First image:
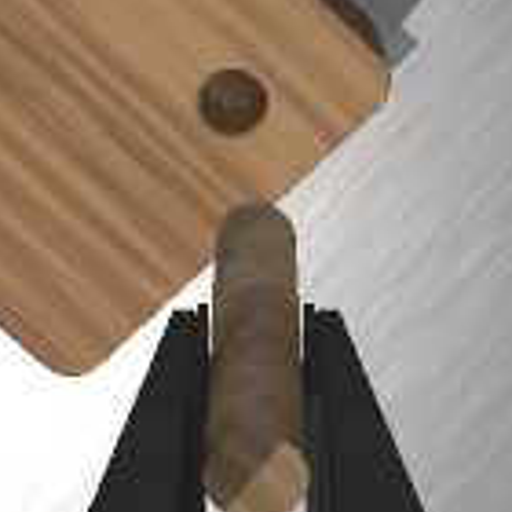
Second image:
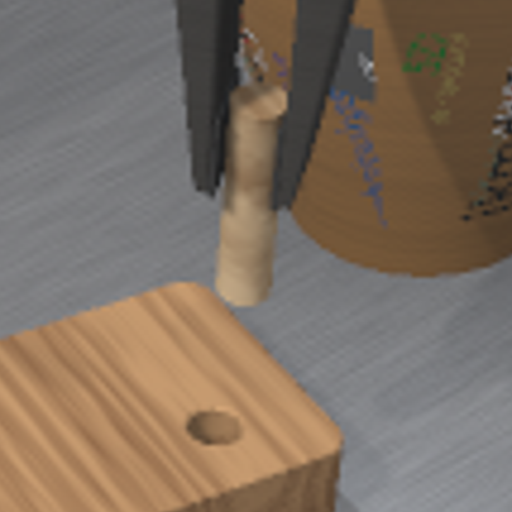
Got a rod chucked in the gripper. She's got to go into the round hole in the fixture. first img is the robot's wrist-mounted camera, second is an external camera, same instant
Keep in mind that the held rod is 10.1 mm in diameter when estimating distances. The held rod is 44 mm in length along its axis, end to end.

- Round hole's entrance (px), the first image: [233, 103]
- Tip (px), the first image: [255, 237]
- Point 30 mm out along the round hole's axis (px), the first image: [229, 187]
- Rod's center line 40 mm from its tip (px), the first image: [256, 452]
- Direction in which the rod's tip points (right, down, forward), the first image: [0.00, -0.30, 0.95]
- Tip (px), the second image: [243, 287]
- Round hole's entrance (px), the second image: [215, 425]
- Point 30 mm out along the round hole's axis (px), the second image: [227, 302]
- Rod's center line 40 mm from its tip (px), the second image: [258, 117]
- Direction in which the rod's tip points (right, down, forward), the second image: [-0.04, 0.74, 0.68]
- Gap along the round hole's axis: 0.037 m
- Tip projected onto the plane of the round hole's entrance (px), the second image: [228, 441]
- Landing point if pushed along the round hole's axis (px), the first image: [255, 125]
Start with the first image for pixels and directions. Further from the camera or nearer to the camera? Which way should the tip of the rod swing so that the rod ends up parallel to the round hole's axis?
Further
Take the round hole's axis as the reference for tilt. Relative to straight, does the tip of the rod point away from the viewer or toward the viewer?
toward
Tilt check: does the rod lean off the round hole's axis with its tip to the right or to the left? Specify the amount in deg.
0°
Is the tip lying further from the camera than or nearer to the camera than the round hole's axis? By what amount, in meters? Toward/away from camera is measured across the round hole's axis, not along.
Further, 0.004 m
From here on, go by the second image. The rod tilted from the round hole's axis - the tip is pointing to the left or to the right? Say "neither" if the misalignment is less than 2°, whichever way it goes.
neither
